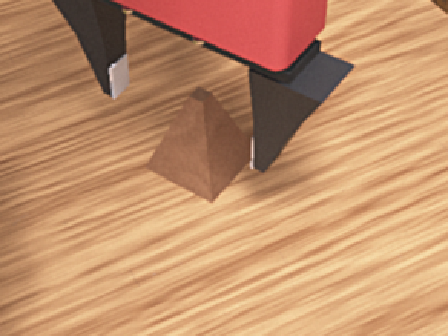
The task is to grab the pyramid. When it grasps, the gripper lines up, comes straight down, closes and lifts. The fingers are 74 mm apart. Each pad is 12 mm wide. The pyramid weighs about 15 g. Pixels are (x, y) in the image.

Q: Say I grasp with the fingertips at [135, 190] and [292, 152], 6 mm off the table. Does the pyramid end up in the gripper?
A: No
